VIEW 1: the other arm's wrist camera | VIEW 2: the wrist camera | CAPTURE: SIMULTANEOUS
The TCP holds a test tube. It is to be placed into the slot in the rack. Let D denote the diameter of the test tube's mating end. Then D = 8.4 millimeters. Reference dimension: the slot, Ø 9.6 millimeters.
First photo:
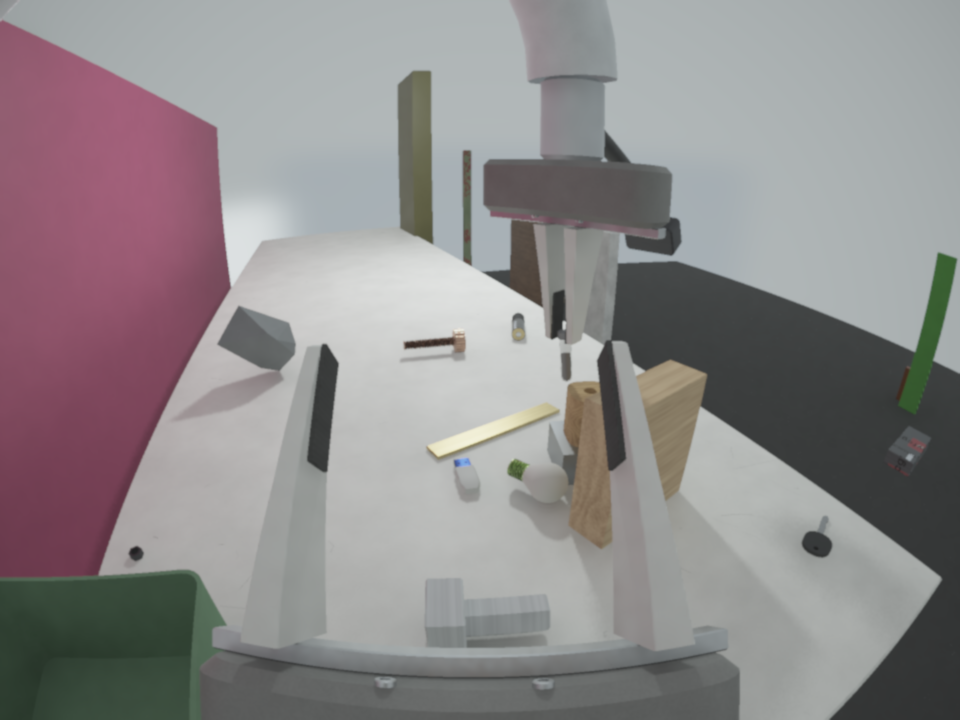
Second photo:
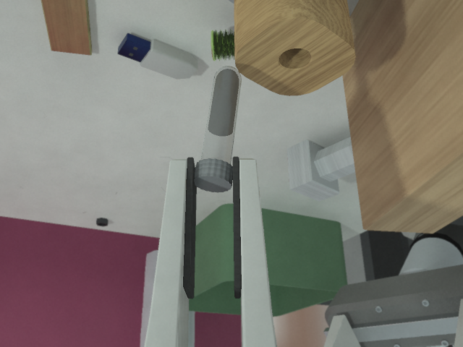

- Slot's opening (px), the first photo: (590, 390)
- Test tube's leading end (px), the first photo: (566, 381)
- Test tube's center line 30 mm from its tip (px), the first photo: (565, 342)
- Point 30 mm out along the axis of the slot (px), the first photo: (594, 352)
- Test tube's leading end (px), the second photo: (229, 69)
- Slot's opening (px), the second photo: (295, 59)
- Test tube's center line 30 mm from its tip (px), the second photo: (216, 156)
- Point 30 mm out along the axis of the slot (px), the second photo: (302, 147)
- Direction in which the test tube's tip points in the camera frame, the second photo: [0.11, -0.90, 0.43]
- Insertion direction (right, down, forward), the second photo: [-0.01, -0.90, 0.44]
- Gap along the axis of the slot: 1.7 mm
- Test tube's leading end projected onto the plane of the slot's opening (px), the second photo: (229, 64)
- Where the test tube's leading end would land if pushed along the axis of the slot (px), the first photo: (566, 383)
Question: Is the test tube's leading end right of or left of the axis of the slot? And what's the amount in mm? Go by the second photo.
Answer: Left, 20.0 mm
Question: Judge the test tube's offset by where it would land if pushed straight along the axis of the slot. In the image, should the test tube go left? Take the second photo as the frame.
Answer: No
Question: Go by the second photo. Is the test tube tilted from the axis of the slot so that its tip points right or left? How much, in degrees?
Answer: Right, 7 degrees
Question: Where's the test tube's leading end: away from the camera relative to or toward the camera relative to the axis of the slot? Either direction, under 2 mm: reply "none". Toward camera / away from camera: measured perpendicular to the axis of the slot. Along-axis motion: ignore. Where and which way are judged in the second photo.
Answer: none
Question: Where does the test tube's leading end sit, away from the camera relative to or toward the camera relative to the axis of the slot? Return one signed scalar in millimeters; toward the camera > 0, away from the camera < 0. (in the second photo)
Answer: -0.3
